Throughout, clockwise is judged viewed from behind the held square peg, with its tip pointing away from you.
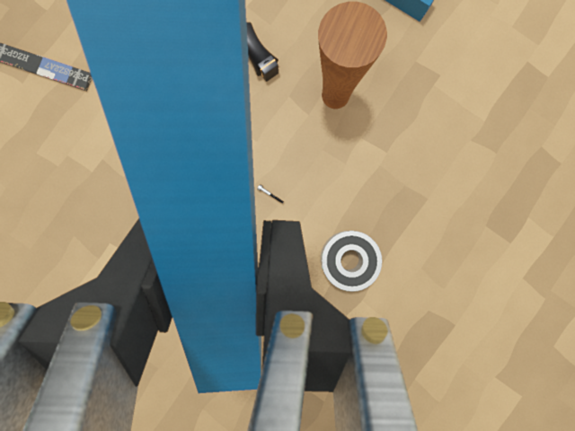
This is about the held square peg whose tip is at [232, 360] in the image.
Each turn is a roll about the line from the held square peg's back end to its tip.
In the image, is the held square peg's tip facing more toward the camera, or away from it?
away

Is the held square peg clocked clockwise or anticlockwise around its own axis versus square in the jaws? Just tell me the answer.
anticlockwise
